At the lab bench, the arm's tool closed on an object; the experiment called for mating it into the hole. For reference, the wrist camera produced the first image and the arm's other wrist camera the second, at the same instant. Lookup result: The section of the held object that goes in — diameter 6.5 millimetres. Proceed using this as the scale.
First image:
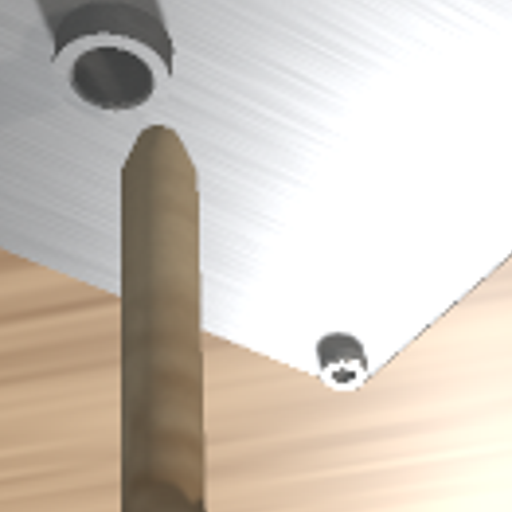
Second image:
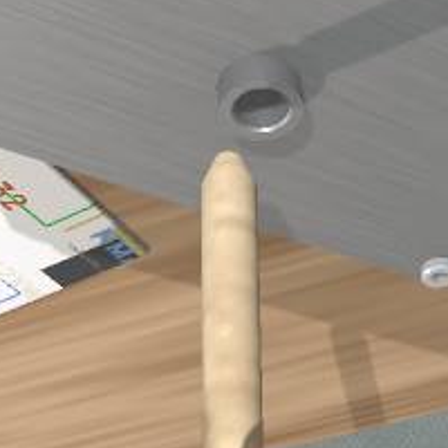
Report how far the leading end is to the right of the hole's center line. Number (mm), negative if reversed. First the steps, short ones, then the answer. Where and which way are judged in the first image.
Leading end at (158, 139), hole at (111, 79)
Gap along the axis ≈ 6.9 mm
Pushed straight in, it lands at (162, 77)
Its miss has a component of 51.1 px to the right
Scale that way ≈ 11.74 px/mm
Offset = 51.1 / 11.74 = 4.4 mm
So: 4.4
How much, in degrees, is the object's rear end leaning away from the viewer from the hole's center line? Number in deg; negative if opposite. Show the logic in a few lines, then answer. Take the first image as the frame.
Leading end at (158, 139)
30 mm back along its center line: (163, 446)
If it were straight, that would be at (138, 439)
The difference has a component of 5.5 px away from the viewer
At about 7.13 px/mm, that's 5.5 / 7.13 = 0.8 mm
Its rear end leans asin(0.8 / 30) = 2° that way, so its leading end points toward the viewer
So: 2
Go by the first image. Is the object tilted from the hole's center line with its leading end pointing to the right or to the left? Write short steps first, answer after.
Leading end at (158, 139)
30 mm back along its center line: (163, 446)
If it were straight, that would be at (138, 439)
The difference has a component of 25.6 px to the right
At about 12.93 px/mm, that's 25.6 / 12.93 = 2.0 mm
Its rear end leans asin(2.0 / 30) = 4° that way, so its leading end points to the left
So: left
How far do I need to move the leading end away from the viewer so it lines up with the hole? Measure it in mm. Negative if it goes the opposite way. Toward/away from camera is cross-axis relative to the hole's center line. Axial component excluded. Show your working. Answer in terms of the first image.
The first image: leading end at (158, 139), hole at (111, 79)
The second image: leading end at (229, 162), hole at (261, 110)
Let g be the gap along the axis, d the offset away from the first image's camera, and s the offset to the right in the first image
s ≈ 4.4 mm
In the first image it looks 4.3 mm out along the axis: 0.72 g + 0.69 d - 0.01 s = 4.3
In the second image it looks 5.3 mm out along the axis: 0.74 g - 0.66 d - 0.11 s = 5.3
Solving: g = 7.0 mm, d = -1.0 mm
So: 1.0
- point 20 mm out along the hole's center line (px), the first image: (95, 265)
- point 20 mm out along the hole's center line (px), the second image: (276, 250)
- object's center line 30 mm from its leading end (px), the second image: (232, 379)
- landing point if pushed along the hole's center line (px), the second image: (224, 115)
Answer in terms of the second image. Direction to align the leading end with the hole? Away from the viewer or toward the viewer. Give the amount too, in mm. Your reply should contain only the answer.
toward, 0.3 mm
